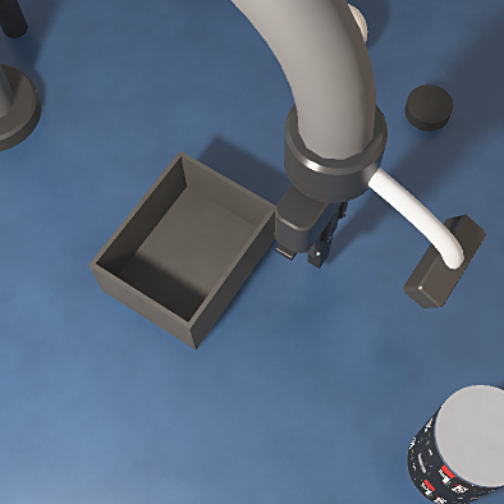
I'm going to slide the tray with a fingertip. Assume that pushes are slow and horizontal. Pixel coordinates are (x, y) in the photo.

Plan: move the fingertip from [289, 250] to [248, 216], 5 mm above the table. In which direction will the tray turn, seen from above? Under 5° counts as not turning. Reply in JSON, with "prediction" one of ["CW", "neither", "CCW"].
{"prediction": "CCW"}
